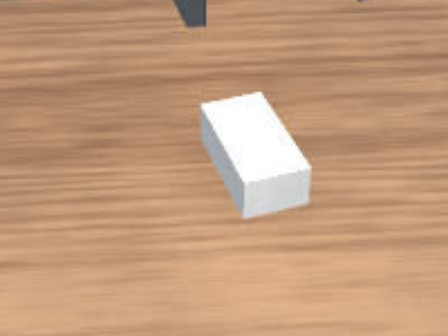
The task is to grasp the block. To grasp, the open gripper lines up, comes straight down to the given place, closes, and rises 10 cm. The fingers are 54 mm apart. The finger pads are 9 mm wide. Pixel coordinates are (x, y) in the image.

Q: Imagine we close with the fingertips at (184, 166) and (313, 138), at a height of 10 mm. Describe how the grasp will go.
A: It's held firmly, and lifts cleanly.
